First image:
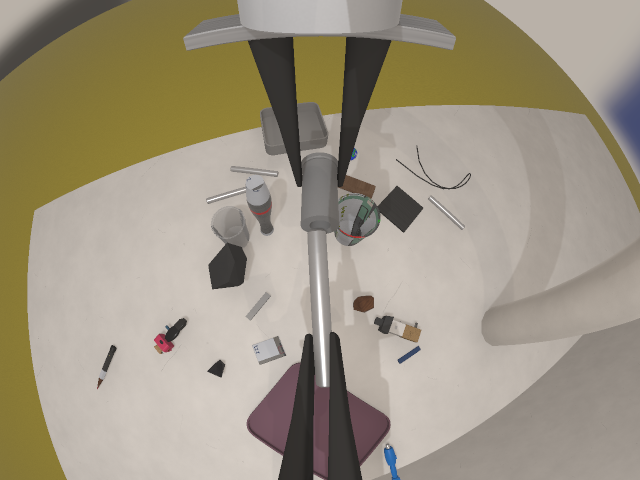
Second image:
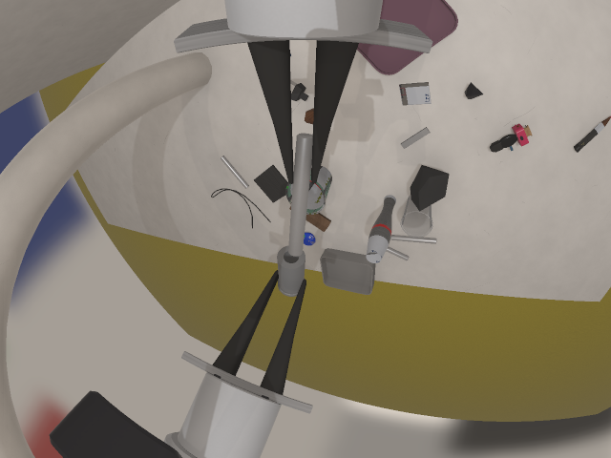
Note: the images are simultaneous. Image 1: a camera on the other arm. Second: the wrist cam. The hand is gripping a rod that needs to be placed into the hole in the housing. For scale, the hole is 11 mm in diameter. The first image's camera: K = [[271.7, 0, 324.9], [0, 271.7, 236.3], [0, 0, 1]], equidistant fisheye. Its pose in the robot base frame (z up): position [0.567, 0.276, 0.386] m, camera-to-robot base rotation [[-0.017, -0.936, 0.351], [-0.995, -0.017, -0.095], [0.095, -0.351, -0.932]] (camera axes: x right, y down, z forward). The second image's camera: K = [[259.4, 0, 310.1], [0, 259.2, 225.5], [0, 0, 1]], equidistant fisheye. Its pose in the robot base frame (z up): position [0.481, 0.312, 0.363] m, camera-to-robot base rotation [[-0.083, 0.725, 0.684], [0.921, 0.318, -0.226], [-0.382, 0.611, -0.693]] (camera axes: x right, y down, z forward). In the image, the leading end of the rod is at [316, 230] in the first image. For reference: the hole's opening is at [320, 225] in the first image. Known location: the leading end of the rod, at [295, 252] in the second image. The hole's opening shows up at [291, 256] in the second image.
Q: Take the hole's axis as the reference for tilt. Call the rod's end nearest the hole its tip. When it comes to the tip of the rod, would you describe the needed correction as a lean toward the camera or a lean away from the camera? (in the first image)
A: Away
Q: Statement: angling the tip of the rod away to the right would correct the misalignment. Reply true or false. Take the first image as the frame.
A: true
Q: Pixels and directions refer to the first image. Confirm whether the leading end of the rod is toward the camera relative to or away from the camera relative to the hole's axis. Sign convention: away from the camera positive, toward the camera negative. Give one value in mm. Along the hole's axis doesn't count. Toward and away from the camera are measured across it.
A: +3.4
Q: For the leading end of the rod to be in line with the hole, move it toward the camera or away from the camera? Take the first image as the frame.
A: toward
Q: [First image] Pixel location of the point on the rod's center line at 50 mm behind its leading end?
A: [321, 326]
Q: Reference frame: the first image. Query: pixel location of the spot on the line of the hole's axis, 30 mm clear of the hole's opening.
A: [320, 280]
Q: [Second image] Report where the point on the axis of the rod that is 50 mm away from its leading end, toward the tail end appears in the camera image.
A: [300, 188]
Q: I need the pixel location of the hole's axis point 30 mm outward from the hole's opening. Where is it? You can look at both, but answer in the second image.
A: [291, 229]
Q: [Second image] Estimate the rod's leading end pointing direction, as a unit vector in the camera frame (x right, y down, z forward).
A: [-0.10, 0.84, 0.54]
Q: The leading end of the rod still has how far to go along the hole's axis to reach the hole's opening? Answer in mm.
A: 1.3 mm
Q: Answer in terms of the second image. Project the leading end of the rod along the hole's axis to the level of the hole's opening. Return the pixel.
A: [295, 253]
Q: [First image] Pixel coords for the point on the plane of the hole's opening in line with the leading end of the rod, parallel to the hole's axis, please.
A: [316, 228]
